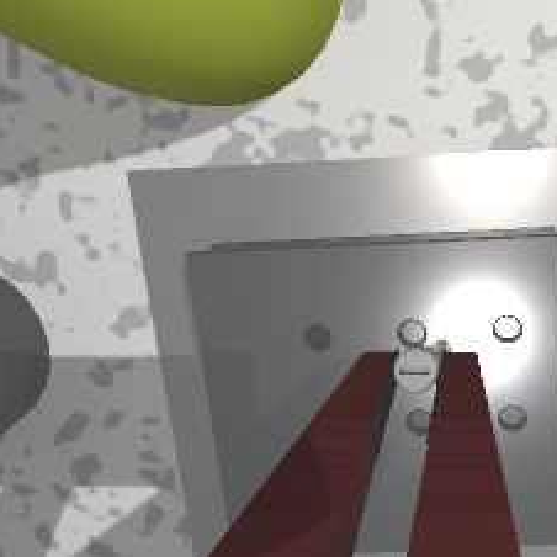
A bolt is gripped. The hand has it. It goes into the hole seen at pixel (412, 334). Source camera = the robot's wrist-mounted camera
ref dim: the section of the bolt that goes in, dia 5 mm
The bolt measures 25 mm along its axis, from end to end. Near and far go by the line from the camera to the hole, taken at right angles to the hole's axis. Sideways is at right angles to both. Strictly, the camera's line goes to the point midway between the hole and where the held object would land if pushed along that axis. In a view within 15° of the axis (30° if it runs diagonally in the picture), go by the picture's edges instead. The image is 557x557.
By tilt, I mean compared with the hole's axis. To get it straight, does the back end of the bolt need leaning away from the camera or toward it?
Away from the camera
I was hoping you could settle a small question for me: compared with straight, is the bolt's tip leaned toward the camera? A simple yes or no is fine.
No
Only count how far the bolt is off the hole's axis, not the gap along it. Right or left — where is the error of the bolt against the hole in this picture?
Right
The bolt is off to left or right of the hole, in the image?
Right
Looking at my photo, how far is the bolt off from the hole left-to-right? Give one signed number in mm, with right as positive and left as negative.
+8 mm
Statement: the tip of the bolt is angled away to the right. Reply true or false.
true
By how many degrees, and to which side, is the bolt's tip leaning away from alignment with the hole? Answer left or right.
9 degrees, right
